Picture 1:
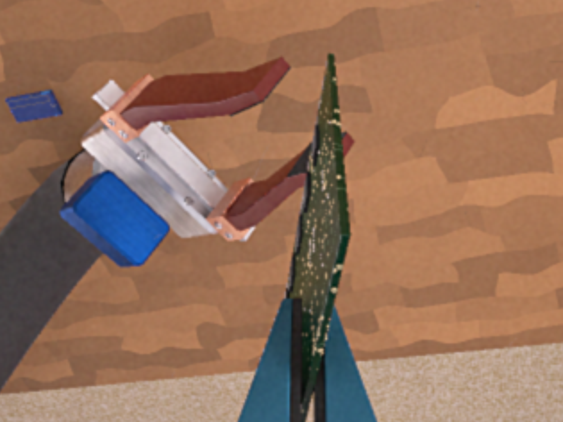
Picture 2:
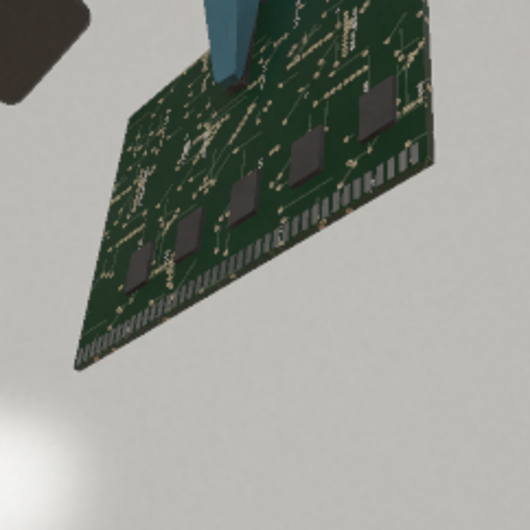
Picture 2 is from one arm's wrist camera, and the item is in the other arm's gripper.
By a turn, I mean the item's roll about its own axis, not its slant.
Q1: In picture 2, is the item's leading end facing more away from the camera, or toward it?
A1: Toward
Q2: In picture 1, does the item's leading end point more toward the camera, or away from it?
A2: Away
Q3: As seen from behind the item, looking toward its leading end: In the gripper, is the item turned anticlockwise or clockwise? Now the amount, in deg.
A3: Clockwise, 8.4°
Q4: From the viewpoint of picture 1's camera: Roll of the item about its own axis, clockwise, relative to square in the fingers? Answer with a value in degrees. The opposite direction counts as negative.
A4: 8.4
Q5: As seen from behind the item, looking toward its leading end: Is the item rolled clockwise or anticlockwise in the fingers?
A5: Clockwise
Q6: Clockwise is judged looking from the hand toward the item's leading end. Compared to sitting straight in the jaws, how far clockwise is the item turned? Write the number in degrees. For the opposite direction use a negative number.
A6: 8.4
